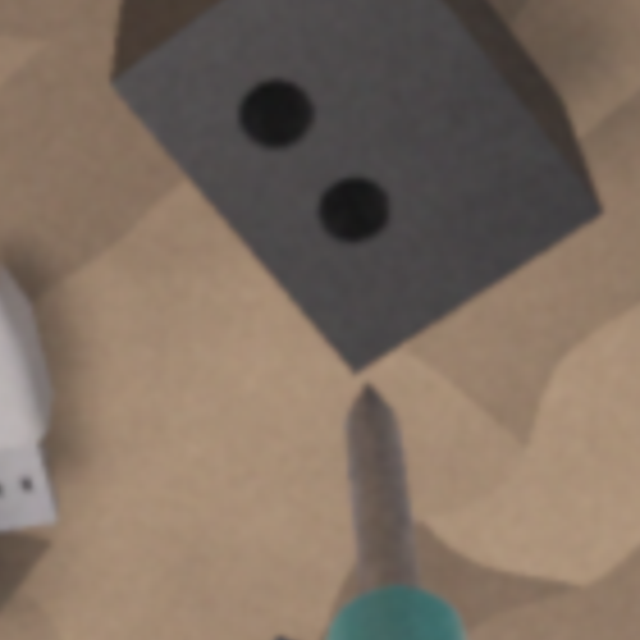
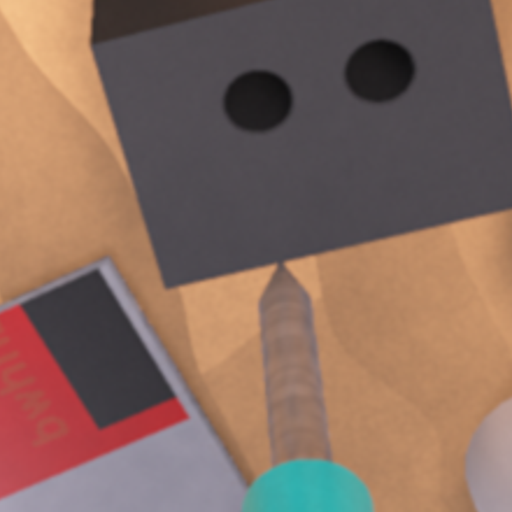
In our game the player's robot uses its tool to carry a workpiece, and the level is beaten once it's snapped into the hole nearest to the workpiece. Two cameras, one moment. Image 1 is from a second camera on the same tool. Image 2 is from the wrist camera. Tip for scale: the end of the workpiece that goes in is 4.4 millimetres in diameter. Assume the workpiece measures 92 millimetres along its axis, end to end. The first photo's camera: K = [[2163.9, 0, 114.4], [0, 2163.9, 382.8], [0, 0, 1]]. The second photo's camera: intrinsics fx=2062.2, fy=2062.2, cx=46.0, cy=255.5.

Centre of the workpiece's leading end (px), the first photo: (367, 384)
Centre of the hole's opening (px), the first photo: (354, 211)
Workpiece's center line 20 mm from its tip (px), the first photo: (382, 518)
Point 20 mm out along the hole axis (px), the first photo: (365, 307)
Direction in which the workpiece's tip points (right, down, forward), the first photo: [0.05, -0.49, 0.87]
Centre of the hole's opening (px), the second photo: (258, 102)
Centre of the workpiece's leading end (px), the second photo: (280, 265)
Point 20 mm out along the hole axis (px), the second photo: (268, 195)
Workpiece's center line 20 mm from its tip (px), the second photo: (294, 394)
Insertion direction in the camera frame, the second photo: [0.04, -0.49, 0.87]
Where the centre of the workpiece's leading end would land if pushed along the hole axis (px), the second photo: (261, 97)
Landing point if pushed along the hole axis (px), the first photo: (348, 210)
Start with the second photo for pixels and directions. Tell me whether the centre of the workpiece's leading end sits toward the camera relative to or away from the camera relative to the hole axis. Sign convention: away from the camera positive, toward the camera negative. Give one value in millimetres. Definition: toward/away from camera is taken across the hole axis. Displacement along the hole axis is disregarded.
-0.5
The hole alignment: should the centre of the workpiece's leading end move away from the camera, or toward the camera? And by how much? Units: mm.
0.5 mm away
